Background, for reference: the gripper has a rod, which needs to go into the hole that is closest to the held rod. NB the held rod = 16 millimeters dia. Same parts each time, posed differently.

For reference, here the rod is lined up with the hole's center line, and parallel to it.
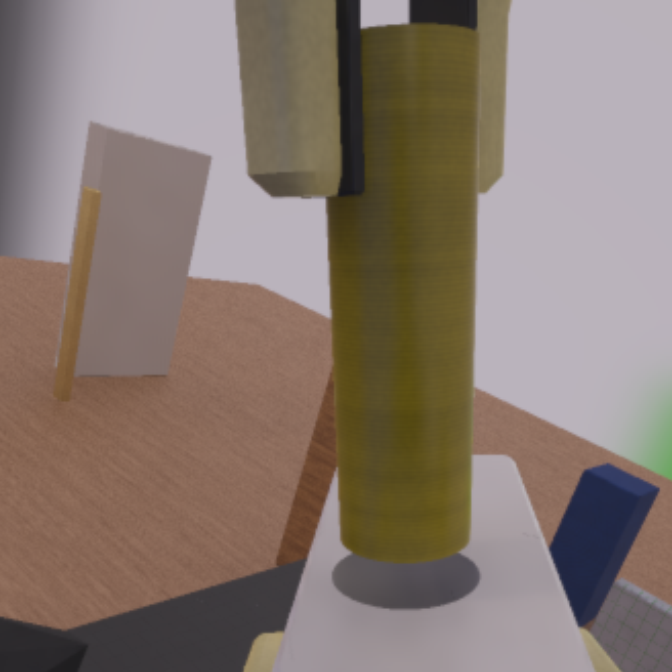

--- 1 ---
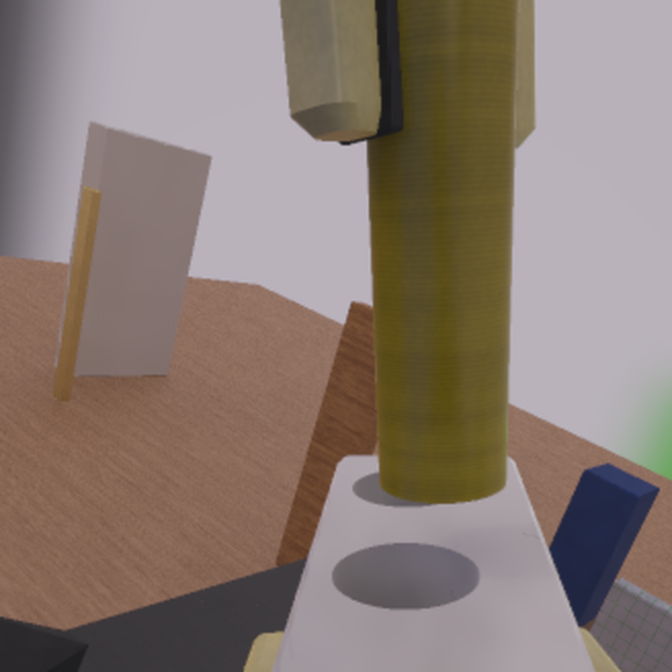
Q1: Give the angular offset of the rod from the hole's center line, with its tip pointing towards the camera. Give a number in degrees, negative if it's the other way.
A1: -1
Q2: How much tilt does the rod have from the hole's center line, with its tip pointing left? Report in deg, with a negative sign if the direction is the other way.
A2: -1
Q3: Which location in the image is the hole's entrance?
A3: (405, 573)
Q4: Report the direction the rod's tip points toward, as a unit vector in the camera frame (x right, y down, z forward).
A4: [0.05, 0.93, 0.36]

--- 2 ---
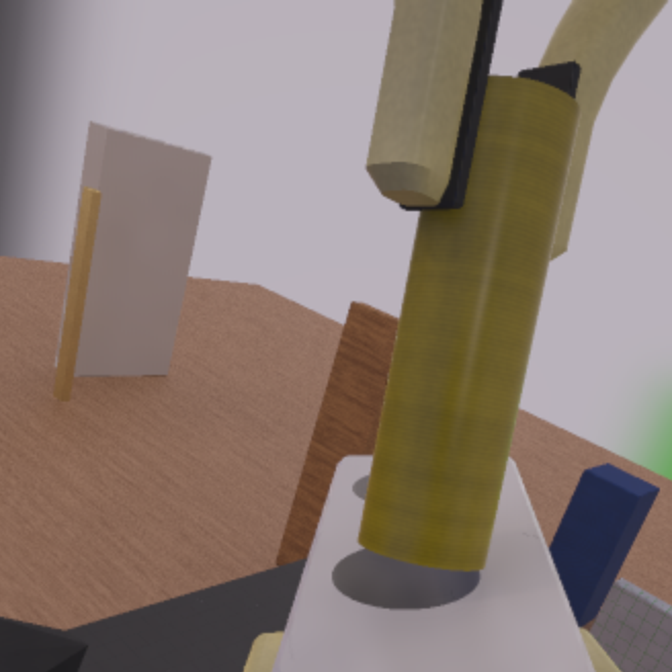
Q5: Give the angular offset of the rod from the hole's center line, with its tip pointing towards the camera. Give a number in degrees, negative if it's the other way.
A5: 14
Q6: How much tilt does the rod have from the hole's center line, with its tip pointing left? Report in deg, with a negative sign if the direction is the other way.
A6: 11
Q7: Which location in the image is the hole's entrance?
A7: (405, 573)
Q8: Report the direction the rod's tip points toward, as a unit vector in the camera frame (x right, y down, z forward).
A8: [-0.18, 0.98, 0.12]

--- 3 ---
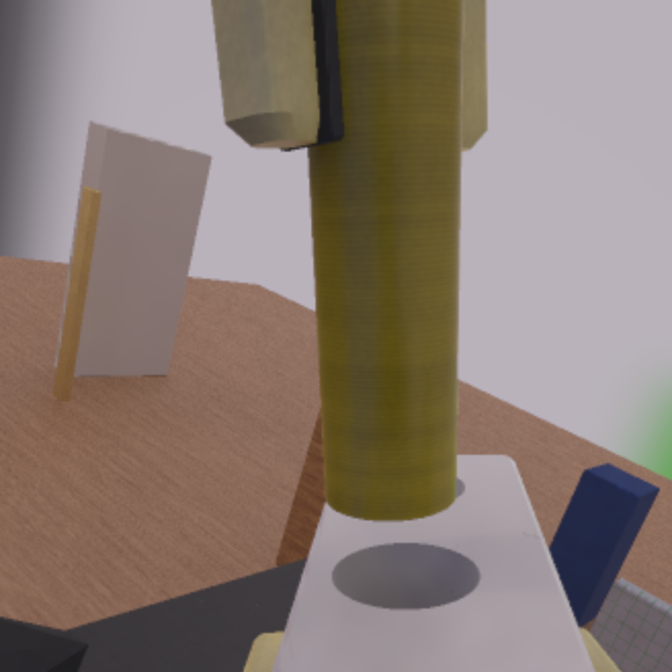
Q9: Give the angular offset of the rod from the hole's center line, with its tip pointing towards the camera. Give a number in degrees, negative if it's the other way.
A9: -1
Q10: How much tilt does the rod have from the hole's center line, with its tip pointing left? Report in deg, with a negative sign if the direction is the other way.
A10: 0
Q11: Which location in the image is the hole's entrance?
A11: (405, 573)
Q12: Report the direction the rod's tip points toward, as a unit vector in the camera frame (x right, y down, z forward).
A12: [0.03, 0.93, 0.36]

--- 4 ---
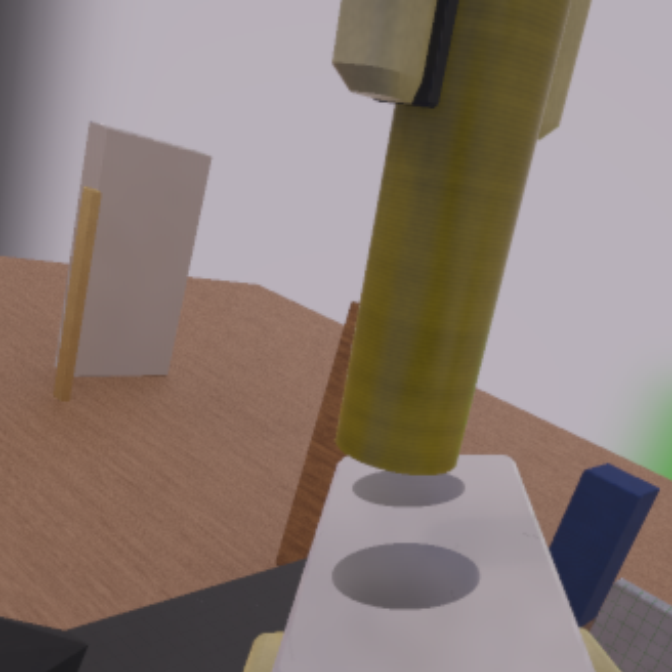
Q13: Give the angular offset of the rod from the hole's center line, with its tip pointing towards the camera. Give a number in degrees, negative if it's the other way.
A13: -3
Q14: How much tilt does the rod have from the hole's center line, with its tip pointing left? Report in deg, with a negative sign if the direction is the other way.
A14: 12
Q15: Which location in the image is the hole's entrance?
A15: (405, 573)
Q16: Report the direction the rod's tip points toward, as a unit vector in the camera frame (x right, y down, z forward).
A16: [-0.17, 0.90, 0.39]

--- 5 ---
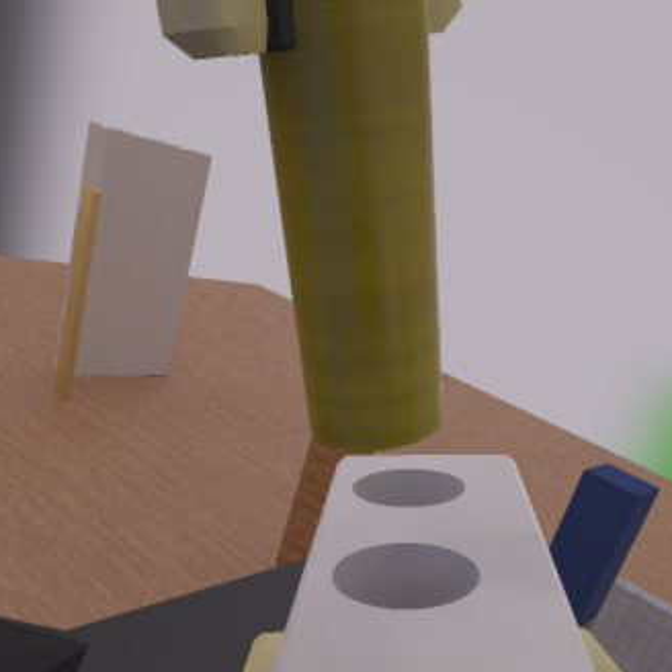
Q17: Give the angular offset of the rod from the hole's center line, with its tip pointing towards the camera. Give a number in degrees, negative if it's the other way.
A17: -11
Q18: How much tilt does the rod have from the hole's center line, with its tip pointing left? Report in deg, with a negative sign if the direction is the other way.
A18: -3
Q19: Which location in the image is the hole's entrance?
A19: (405, 573)
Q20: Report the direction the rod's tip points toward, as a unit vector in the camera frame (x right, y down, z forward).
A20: [0.09, 0.86, 0.51]

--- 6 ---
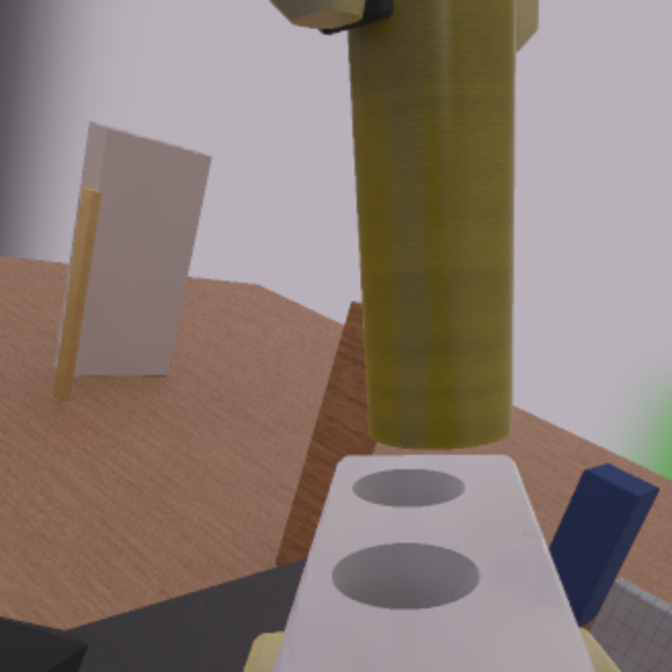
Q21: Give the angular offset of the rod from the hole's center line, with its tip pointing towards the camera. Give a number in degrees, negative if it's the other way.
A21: 1
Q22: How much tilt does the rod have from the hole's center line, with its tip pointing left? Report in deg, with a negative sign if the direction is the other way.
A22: -2
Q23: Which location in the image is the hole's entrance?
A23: (405, 573)
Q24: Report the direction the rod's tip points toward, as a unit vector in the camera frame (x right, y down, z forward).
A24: [0.06, 0.94, 0.32]
